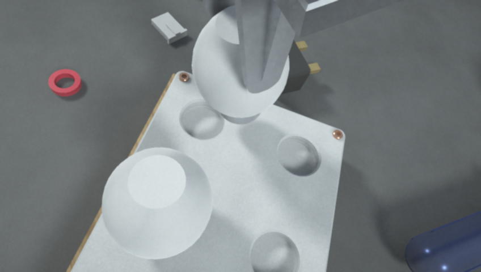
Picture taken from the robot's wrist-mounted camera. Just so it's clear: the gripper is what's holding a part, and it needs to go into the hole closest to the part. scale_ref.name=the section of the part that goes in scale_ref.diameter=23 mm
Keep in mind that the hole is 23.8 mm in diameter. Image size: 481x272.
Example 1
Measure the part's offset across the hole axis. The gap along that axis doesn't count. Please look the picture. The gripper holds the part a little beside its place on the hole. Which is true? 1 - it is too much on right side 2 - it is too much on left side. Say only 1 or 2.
1
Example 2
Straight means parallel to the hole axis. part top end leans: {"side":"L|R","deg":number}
{"side":"L","deg":10.3}
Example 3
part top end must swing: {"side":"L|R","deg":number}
{"side":"R","deg":10.3}
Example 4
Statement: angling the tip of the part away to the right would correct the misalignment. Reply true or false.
false
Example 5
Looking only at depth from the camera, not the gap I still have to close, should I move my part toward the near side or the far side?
Toward the near side.
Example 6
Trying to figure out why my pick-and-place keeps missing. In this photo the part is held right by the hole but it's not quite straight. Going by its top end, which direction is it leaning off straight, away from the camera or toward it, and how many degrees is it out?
Toward the camera, 7.1°
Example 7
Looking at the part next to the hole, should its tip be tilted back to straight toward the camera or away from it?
Its tip should be tilted back toward the camera.
